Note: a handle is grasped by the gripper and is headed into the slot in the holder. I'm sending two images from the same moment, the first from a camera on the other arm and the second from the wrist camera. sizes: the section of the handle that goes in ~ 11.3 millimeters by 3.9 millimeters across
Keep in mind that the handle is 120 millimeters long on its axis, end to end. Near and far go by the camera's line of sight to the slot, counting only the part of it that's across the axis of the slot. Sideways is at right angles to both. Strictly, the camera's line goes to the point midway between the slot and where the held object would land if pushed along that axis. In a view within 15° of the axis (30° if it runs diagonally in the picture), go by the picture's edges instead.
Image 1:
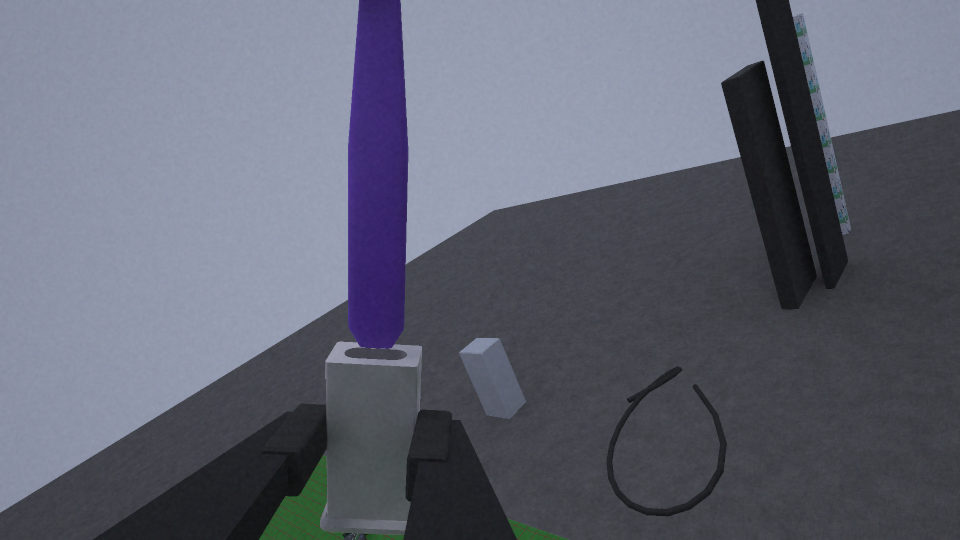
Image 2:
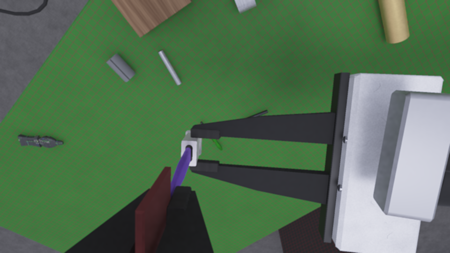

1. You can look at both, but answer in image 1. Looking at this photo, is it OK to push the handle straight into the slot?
Yes. It's lined up and straight, so push it straight in.
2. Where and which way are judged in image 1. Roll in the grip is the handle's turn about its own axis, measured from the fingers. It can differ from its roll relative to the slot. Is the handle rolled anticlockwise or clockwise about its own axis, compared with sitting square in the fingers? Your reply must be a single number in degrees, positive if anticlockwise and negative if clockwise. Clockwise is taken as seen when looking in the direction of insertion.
1
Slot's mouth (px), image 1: [375, 353]
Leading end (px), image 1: [376, 346]
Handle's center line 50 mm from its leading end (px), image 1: [378, 92]
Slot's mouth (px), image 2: [188, 153]
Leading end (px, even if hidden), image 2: [188, 154]
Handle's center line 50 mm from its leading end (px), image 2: [178, 177]
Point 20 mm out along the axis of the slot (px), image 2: [185, 161]
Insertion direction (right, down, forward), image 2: [-0.03, -0.14, 0.99]
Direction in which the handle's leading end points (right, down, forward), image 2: [-0.03, -0.14, 0.99]
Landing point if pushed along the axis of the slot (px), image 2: [188, 153]
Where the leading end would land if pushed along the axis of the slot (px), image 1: [375, 353]
